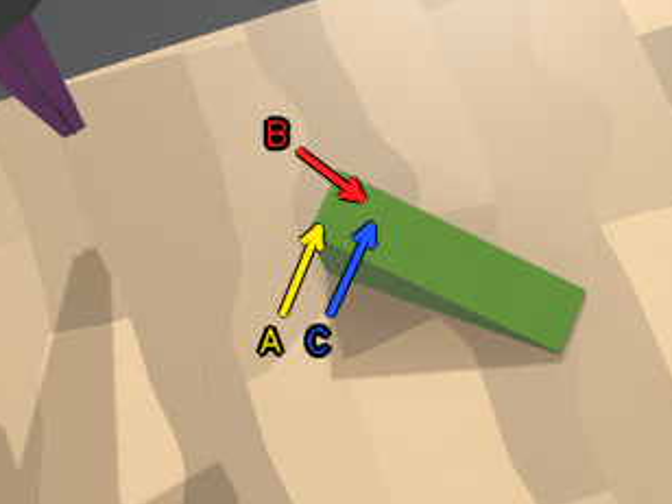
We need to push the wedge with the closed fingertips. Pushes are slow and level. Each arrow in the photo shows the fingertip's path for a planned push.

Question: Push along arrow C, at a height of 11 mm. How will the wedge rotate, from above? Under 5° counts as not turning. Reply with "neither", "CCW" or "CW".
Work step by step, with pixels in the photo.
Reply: The push goes from (330, 314) to (371, 226).
In the photo, it goes mostly up.
The center of mass is at (417, 257).
The push's line passes left of the center of mass.
Pushing up, left of the center of mass, turns it clockwise.
Answer: CW
